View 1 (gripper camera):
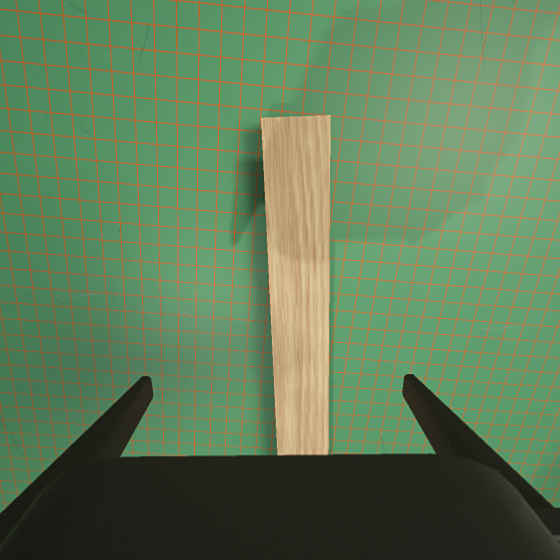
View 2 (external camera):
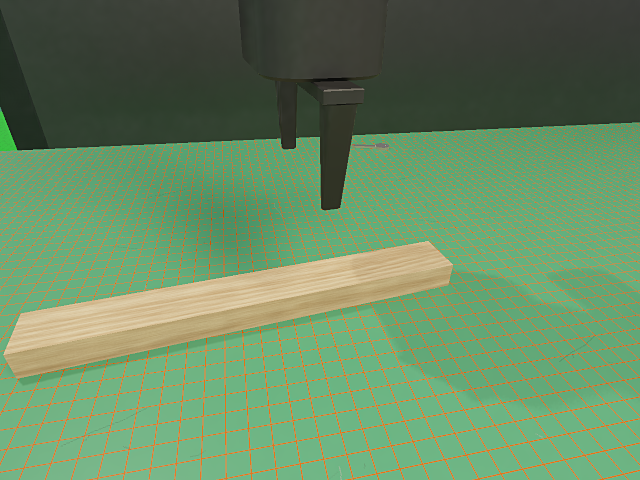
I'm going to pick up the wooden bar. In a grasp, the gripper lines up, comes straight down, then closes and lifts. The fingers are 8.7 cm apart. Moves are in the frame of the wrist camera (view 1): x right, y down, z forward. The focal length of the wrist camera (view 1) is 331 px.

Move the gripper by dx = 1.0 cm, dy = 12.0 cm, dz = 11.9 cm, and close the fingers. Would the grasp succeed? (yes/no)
yes
